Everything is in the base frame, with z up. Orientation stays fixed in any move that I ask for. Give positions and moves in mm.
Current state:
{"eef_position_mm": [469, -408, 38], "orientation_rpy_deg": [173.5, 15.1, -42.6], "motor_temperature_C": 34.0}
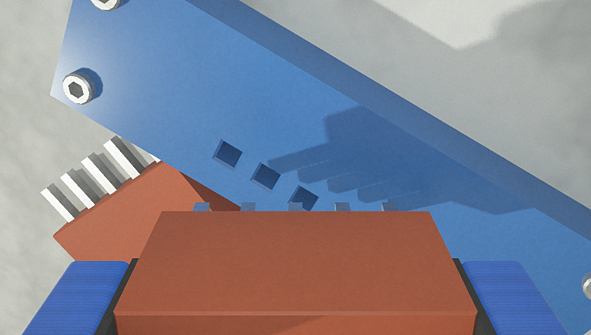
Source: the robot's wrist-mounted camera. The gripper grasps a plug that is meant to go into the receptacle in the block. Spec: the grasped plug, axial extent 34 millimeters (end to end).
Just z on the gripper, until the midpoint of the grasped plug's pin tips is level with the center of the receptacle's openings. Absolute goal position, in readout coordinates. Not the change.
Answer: [469, -408, 33]
